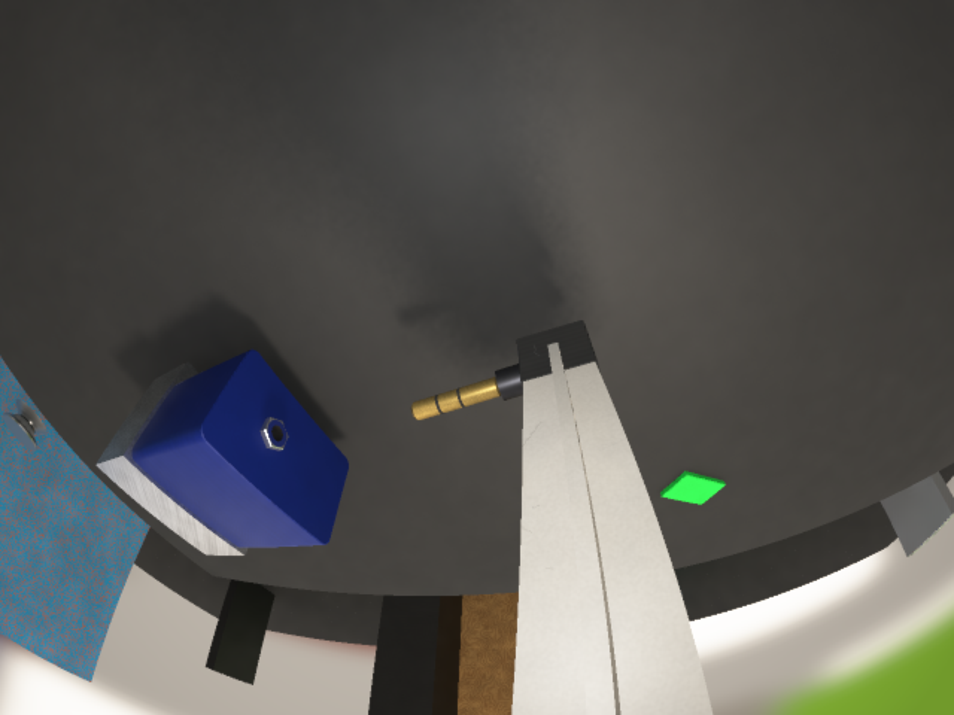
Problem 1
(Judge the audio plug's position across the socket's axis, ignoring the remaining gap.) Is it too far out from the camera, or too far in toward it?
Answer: Too far out from the camera, 1.9 mm.

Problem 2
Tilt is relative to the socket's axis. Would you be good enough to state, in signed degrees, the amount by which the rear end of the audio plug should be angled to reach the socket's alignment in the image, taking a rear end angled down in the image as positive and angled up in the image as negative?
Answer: +2°

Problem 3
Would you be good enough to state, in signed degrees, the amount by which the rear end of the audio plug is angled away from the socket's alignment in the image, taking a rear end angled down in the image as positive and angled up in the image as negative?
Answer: -2°

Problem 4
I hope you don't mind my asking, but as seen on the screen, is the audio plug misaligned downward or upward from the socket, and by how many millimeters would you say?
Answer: Downward, 4.9 mm

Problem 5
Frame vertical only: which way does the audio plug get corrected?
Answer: Toward the top

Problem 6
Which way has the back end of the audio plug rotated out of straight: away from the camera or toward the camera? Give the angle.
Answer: Away from the camera, 3°
